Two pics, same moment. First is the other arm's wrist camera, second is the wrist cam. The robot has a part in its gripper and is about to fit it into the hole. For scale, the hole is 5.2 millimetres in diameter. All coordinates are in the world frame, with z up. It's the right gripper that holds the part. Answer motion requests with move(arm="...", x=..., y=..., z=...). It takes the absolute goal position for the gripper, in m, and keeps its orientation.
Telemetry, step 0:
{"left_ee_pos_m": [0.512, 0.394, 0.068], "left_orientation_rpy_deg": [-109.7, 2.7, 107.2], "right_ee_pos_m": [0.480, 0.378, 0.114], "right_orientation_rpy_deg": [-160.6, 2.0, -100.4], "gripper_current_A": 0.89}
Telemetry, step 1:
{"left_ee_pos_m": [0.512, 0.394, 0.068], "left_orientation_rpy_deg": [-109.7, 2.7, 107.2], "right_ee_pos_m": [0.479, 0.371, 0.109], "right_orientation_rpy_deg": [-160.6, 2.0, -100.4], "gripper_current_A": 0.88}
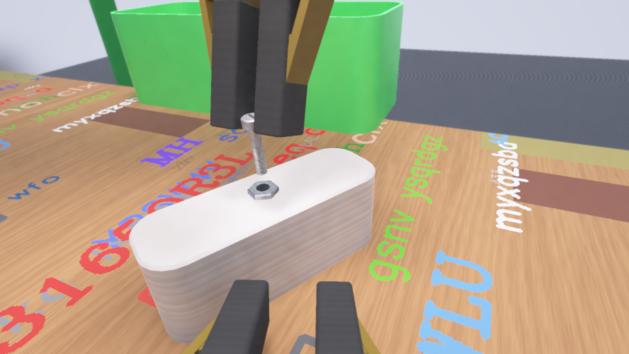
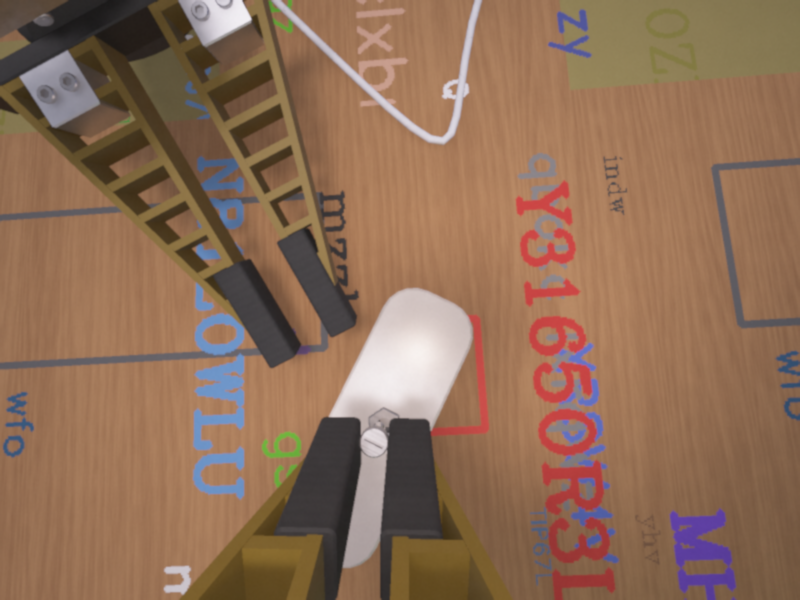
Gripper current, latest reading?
0.88 A
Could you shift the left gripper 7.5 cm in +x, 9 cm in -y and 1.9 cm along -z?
move(arm="left", x=0.587, y=0.304, z=0.049)
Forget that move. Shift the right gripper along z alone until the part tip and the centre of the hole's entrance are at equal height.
move(arm="right", x=0.479, y=0.371, z=0.102)
